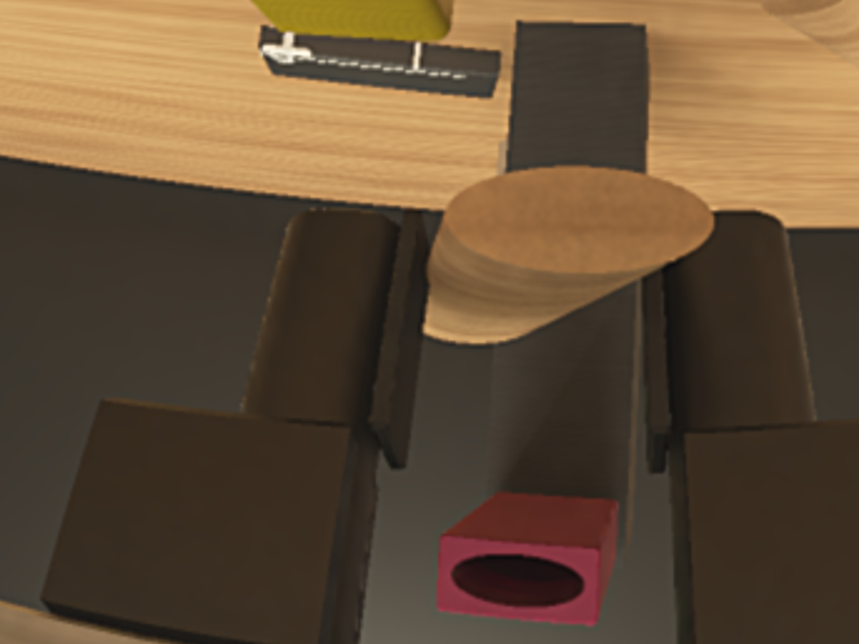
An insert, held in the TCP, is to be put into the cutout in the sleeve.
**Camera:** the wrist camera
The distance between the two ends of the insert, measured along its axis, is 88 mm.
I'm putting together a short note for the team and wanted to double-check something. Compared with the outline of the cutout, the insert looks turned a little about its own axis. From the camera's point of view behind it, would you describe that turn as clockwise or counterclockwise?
Counterclockwise
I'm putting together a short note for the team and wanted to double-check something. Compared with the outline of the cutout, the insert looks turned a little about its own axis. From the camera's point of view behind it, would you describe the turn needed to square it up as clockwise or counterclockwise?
Clockwise
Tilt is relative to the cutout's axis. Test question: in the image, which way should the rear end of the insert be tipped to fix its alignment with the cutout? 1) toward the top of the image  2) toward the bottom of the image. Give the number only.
2
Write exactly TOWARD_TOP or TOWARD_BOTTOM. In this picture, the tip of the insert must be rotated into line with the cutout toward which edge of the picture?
TOWARD_TOP
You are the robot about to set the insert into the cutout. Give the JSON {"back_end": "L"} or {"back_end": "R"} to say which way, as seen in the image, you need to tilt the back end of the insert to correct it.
{"back_end": "L"}
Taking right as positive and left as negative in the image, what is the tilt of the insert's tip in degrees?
-16°
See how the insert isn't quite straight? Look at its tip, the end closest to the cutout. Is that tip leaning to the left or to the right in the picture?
Left
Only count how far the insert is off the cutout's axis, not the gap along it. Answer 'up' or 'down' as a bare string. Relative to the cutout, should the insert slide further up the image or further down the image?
down
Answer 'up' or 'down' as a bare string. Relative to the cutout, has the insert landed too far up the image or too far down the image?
up
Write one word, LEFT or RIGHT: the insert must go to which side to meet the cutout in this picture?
RIGHT
